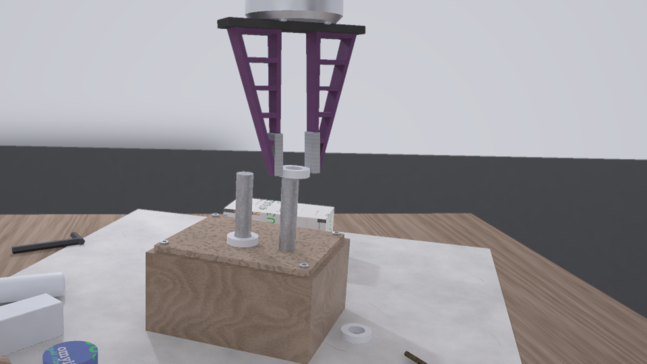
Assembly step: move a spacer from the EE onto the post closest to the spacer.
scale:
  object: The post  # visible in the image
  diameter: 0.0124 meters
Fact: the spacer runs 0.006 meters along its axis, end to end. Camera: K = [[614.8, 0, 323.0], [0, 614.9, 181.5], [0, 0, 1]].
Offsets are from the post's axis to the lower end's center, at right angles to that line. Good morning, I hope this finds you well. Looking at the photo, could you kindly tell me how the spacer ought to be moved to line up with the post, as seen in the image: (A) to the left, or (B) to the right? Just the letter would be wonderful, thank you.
A
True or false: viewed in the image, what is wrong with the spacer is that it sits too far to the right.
True
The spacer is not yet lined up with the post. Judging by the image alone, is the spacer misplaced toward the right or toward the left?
Toward the right
